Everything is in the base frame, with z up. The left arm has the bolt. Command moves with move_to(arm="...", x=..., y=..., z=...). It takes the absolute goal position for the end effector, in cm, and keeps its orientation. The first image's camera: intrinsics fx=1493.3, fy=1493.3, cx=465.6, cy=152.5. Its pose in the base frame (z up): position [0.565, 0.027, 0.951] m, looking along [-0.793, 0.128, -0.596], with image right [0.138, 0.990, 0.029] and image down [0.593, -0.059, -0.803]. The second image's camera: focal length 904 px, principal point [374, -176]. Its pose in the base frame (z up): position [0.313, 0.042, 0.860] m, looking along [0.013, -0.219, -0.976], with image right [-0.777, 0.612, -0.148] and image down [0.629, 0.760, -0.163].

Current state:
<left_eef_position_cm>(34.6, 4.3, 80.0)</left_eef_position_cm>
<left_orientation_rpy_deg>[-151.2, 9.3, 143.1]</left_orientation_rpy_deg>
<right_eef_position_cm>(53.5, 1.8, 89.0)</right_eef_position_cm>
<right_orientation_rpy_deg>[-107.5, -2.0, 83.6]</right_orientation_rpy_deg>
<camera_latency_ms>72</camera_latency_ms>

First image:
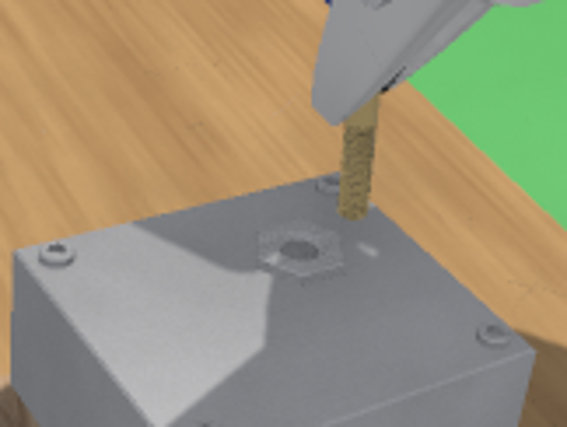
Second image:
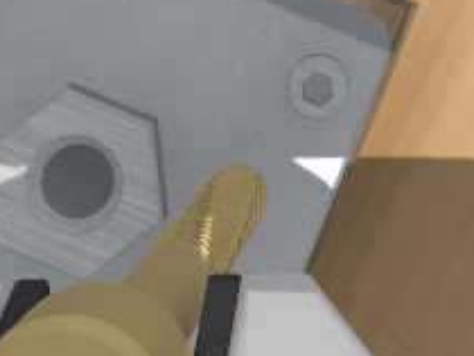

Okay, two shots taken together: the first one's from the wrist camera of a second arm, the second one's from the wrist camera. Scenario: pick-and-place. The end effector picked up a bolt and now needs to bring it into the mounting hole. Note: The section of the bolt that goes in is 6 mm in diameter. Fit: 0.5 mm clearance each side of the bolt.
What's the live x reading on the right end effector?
53.5 cm
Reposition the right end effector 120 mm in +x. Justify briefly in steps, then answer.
Now at (53.5, 1.8, 89.0)
Move by (12.0, 0.0, 0.0)
x: 53.5 + 12.0 = 65.5
y: 1.8 + 0.0 = 1.8
z: 89.0 + 0.0 = 89.0
Answer: move_to(arm="right", x=65.5, y=1.8, z=89.0)
